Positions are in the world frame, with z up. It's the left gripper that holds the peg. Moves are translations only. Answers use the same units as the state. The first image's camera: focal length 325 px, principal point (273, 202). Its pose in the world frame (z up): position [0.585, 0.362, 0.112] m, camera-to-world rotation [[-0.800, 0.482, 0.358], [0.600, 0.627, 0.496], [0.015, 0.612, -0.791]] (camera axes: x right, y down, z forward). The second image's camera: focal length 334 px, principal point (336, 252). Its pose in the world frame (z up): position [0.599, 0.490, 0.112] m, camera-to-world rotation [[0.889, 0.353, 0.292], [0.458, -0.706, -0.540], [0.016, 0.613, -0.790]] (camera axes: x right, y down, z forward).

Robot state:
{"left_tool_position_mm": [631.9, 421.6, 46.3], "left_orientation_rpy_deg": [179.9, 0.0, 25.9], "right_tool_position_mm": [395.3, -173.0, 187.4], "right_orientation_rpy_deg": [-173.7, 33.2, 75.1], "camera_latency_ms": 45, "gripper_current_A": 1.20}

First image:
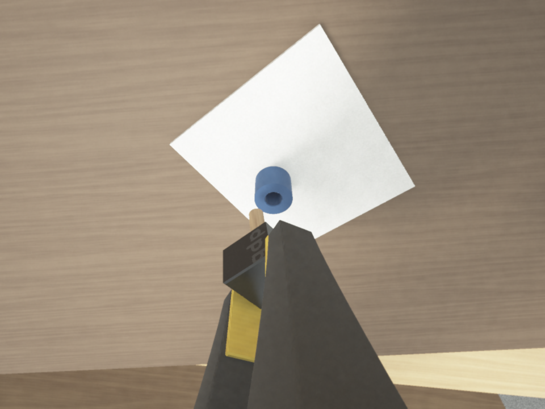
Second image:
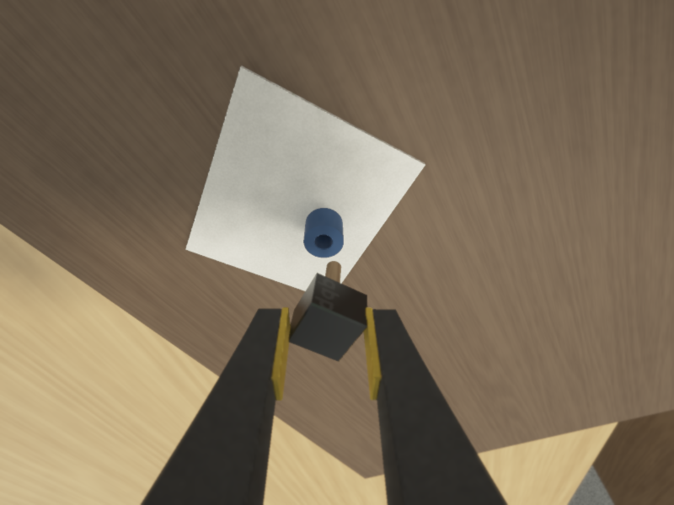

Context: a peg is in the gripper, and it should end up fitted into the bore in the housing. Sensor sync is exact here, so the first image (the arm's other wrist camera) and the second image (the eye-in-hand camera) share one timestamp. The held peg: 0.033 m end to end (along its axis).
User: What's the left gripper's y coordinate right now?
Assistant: 421.6 mm
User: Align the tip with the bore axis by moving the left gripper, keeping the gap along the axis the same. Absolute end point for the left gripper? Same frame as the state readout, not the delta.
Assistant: [626.1, 424.8, 46.3]
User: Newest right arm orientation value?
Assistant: [-173.7, 33.2, 75.1]
